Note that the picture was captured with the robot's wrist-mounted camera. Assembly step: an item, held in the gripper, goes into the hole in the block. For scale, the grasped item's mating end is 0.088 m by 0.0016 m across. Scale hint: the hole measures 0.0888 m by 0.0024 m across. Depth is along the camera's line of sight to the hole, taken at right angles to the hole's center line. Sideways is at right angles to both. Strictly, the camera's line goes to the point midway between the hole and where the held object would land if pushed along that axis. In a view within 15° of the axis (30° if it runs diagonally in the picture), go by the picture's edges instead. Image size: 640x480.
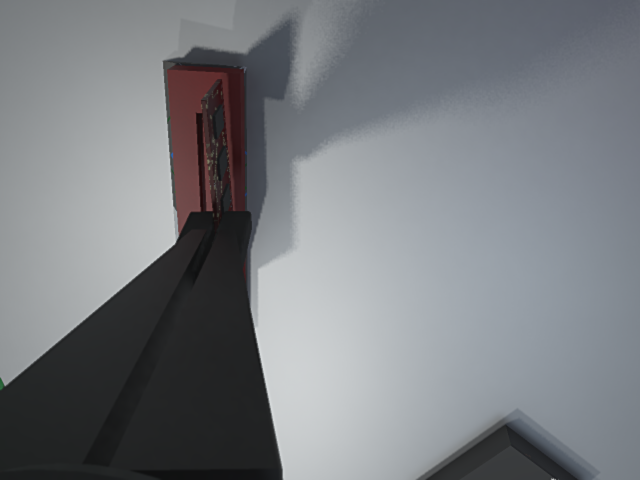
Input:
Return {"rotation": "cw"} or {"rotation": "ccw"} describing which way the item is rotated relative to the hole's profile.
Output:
{"rotation": "ccw"}
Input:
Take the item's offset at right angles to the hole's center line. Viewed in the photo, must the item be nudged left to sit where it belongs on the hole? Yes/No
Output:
Yes
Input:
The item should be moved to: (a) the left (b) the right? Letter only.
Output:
a
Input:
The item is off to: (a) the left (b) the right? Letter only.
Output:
b
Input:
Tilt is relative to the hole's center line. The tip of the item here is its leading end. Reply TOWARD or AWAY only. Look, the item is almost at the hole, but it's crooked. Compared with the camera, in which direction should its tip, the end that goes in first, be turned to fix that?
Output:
AWAY
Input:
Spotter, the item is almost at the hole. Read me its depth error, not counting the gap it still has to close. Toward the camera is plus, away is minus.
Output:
+17 mm
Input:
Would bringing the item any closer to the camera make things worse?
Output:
Yes
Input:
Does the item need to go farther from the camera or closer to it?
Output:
Farther from the camera, by 17 mm.
